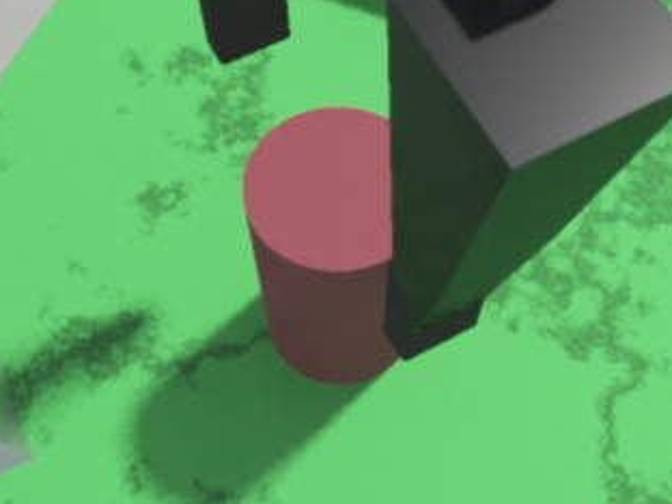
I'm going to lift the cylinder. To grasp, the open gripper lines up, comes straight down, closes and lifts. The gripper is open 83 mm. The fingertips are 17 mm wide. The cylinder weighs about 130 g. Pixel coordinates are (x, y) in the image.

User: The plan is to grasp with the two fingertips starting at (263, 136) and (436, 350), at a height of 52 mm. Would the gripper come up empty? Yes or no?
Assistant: No
